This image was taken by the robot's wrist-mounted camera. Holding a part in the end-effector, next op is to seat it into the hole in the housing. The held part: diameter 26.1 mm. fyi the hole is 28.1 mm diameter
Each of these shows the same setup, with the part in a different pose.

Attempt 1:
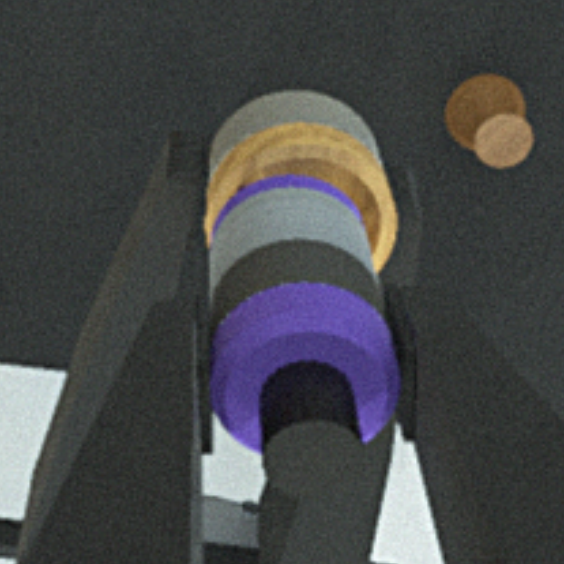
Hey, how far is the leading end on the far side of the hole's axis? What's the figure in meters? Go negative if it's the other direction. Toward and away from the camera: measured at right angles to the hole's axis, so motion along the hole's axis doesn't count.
-0.0021

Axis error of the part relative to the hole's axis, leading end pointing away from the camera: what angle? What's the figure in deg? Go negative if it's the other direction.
0.0

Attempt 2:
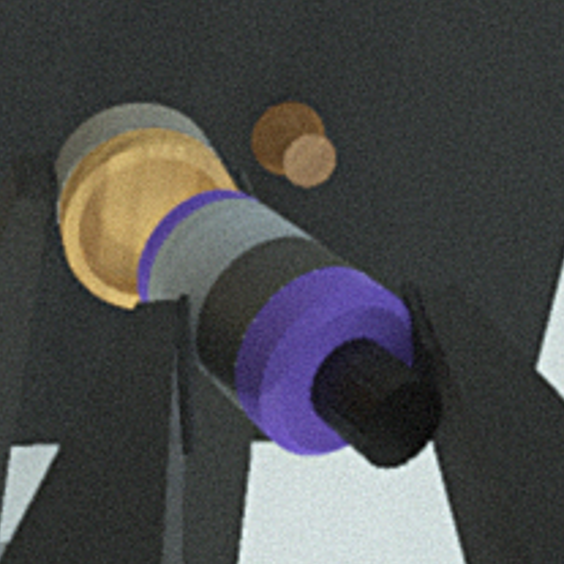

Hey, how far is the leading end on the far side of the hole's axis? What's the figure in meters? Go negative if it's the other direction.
-0.0015

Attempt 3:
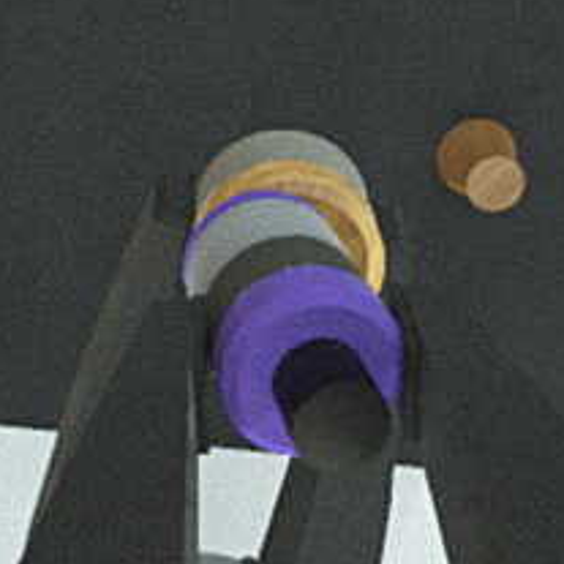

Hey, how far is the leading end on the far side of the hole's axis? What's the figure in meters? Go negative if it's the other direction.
-0.0036

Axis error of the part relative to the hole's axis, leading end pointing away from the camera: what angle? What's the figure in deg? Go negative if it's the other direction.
4.3

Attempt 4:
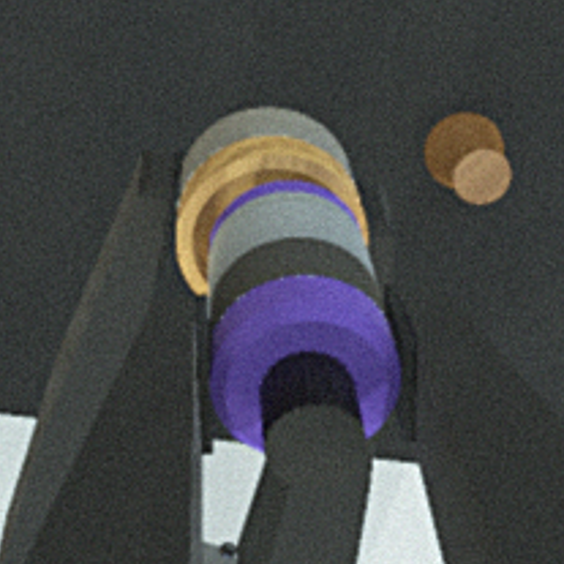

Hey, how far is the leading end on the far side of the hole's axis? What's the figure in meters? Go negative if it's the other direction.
-0.0012

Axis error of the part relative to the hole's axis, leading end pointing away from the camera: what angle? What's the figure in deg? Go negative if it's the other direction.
0.0

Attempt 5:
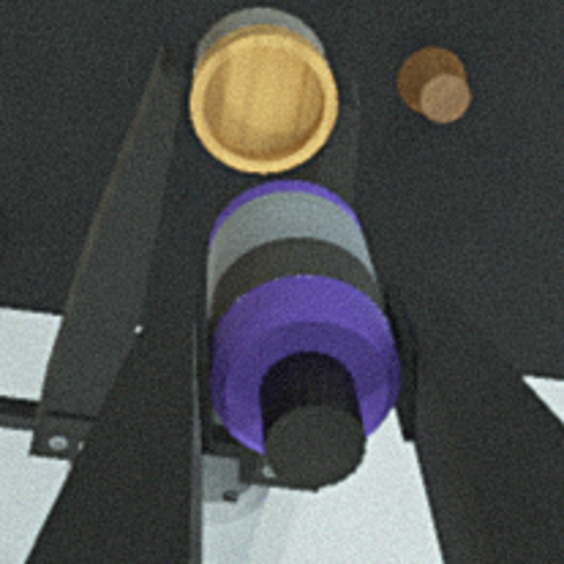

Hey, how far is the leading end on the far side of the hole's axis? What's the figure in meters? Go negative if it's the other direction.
0.0000

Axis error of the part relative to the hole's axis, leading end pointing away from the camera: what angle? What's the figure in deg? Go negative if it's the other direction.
0.0

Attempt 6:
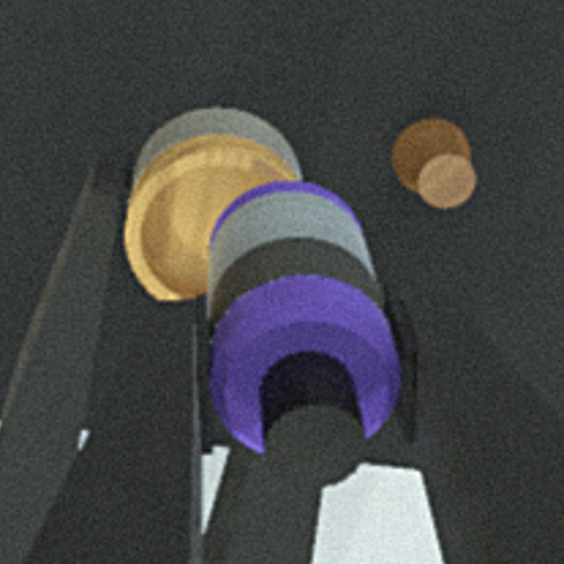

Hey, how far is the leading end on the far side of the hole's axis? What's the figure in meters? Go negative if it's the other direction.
-0.0023

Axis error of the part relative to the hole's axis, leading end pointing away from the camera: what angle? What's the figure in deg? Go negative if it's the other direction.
-0.8

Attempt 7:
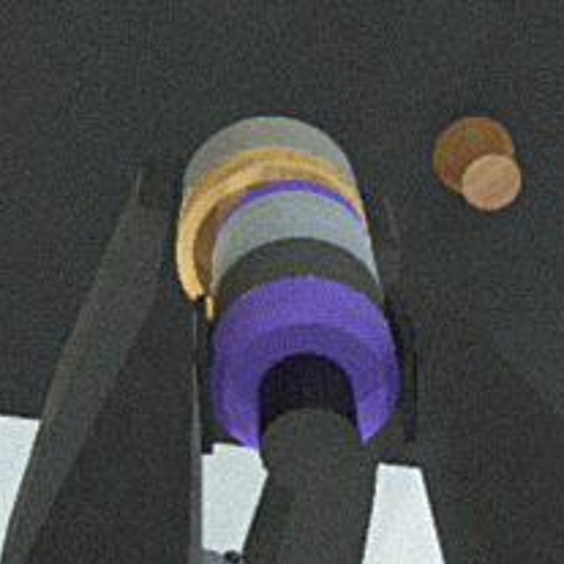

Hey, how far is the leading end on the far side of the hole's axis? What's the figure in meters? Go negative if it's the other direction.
-0.0020

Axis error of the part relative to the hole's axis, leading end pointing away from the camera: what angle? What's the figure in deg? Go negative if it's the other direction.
-0.3

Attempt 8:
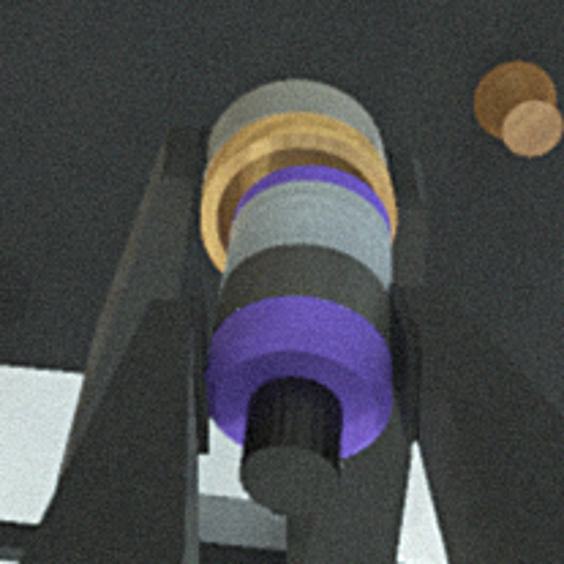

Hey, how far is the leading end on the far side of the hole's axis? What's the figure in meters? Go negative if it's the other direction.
-0.0008

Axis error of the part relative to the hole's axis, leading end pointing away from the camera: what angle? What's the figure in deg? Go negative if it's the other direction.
-6.8
